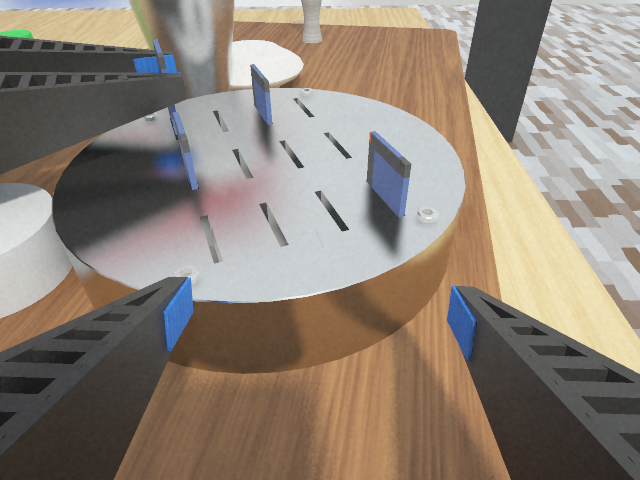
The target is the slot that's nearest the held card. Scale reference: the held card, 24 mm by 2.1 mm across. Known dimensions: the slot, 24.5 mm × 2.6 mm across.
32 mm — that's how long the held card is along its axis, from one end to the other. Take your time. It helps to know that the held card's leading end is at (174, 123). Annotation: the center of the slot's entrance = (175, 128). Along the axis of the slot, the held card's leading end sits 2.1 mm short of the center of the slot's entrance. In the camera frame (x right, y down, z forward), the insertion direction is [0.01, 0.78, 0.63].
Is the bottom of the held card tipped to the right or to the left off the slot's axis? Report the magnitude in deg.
0.2° left
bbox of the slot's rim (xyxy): [169, 116, 182, 140]
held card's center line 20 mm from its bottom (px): (164, 77)
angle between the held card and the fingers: 90.1°
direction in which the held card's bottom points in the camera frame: [0.01, 0.78, 0.63]
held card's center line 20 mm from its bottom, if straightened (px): (164, 77)
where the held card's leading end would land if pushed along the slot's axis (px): (175, 127)
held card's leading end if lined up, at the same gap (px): (174, 123)
